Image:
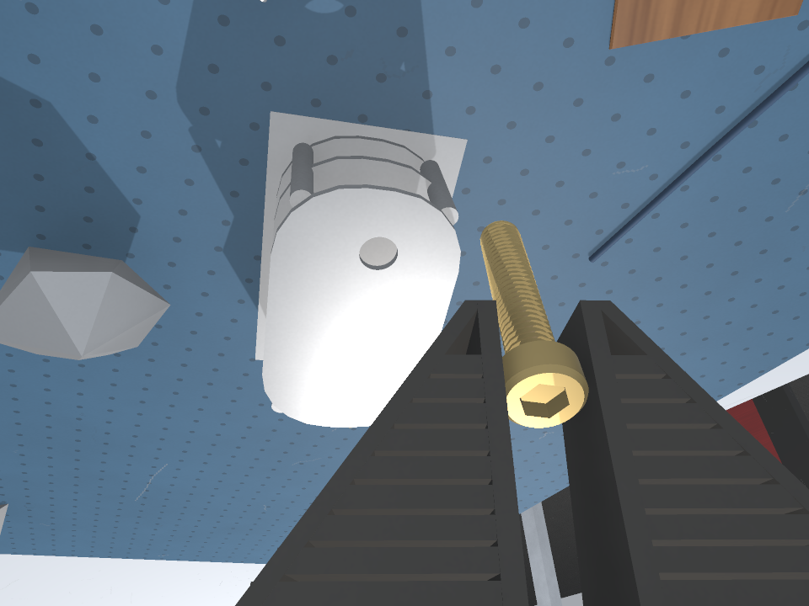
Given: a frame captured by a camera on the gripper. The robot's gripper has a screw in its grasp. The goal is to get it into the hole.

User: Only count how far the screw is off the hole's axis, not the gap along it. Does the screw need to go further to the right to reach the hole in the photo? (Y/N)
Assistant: N

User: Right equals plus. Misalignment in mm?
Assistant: 25.2 mm

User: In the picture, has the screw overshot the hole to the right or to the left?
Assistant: It has overshot to the right.

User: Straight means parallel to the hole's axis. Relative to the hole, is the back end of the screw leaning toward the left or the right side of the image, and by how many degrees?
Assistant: Toward the left side, 6 degrees

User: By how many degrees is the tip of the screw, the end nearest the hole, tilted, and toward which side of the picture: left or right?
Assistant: 6° to the right

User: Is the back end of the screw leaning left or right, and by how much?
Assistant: Left, 6°

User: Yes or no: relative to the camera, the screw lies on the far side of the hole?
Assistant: No

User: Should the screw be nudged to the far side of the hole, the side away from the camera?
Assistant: Yes

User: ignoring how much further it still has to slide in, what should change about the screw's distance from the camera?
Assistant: make it farther

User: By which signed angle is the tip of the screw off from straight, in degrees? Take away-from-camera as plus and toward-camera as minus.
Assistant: +2°

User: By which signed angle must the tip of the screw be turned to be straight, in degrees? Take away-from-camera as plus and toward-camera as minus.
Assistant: -2°

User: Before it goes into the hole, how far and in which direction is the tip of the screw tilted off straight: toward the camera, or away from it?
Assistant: 2° away from the camera
